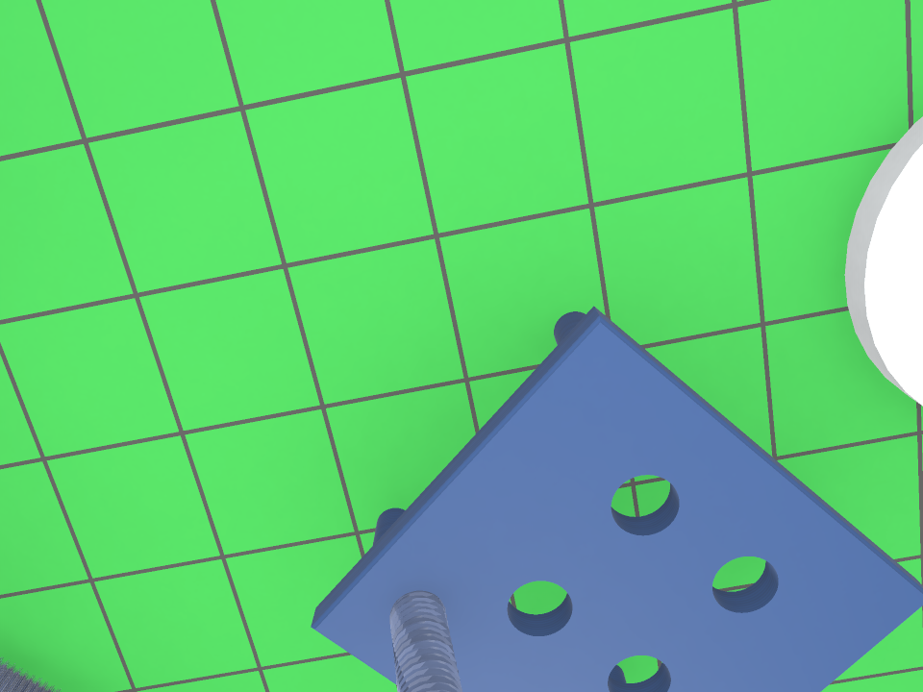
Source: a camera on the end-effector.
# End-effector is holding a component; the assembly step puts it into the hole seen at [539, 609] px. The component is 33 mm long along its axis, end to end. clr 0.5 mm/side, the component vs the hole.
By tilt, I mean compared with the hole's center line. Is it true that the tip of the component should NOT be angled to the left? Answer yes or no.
yes
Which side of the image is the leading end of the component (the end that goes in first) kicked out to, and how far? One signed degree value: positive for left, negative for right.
8°
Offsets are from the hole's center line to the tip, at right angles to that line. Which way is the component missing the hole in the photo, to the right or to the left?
It's missing it to the left.
